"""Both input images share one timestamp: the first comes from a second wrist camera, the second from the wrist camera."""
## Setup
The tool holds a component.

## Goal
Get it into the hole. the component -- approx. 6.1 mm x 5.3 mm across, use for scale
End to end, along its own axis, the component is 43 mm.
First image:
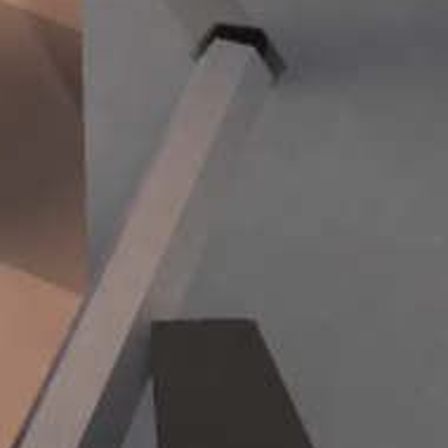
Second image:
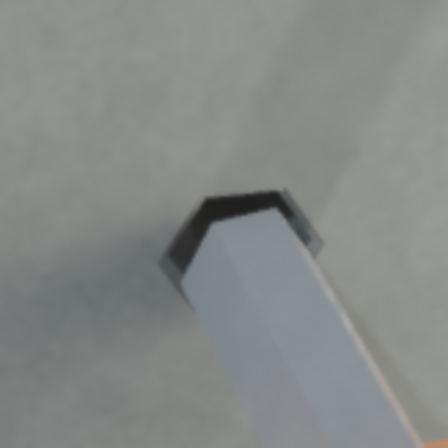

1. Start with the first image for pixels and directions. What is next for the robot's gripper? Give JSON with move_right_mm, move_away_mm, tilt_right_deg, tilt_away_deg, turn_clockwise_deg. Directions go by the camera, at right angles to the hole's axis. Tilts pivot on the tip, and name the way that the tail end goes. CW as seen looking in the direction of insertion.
{"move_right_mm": 0.0, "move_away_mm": 0.0, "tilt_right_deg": 9, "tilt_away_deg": -7, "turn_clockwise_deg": 1}
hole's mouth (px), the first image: (238, 60)
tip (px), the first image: (237, 65)
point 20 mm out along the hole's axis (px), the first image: (200, 249)
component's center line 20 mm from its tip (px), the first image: (147, 266)
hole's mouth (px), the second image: (241, 253)
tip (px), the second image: (242, 262)
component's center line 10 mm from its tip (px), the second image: (313, 392)
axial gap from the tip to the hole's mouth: 0.6 mm
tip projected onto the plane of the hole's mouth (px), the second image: (241, 253)
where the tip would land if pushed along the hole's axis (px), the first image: (238, 60)
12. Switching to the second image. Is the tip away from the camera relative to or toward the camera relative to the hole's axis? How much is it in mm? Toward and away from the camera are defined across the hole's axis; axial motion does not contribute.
0.0 mm
